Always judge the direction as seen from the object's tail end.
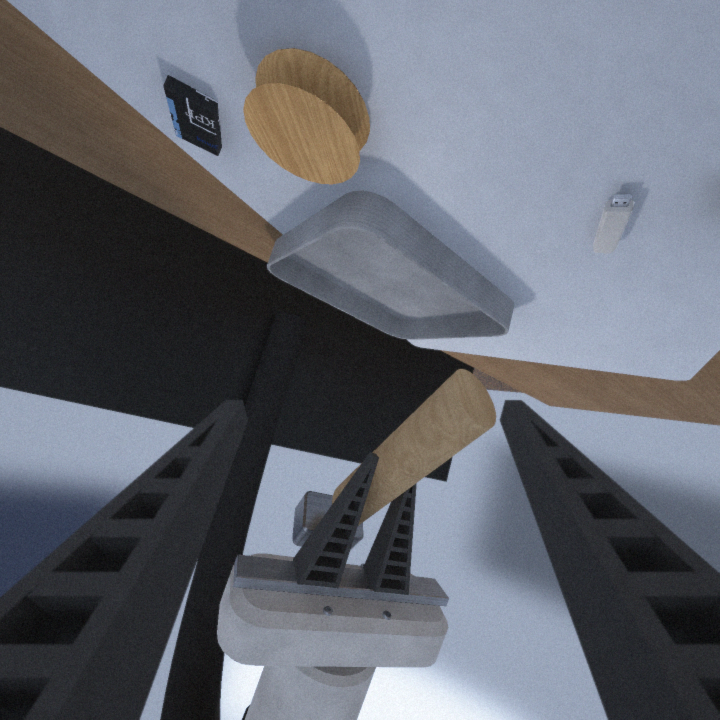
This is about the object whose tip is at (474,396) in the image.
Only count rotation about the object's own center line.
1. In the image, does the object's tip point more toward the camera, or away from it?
Toward

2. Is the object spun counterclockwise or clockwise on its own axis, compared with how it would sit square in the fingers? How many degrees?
Clockwise, 6 degrees

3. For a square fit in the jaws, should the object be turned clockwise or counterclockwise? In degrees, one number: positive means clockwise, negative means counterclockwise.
-6
